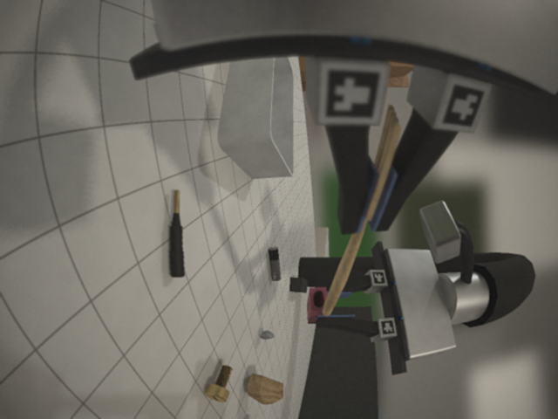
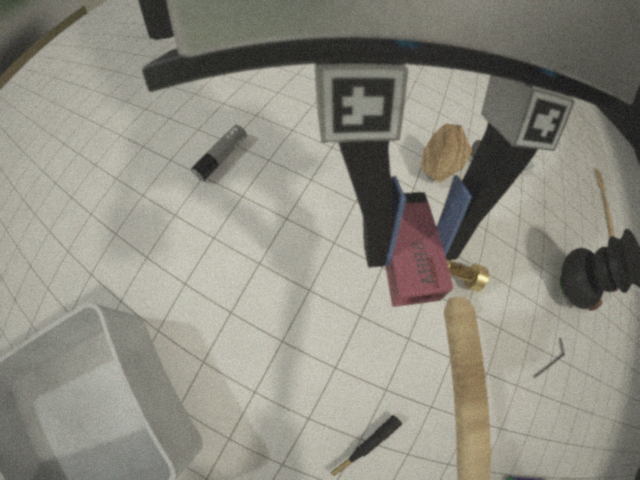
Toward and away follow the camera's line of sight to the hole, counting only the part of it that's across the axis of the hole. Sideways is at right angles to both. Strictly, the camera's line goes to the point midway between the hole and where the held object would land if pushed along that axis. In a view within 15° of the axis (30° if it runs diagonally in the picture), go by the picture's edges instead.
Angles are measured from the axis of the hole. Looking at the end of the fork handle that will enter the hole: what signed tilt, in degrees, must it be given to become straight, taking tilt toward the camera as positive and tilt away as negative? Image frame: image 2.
4°
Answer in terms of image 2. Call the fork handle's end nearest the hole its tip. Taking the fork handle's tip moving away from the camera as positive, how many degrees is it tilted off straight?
4°
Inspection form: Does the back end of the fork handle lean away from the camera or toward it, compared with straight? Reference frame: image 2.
The back end leans 4° toward the camera.
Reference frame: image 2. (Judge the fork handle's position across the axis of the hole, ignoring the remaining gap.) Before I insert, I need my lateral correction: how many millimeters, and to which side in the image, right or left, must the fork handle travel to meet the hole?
12.0 mm, left
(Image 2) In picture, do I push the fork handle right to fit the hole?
No
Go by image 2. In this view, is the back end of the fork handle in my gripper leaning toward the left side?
Yes
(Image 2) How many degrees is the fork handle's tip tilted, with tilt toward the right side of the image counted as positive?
2°
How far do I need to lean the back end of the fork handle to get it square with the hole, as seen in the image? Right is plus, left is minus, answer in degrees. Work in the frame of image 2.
2°
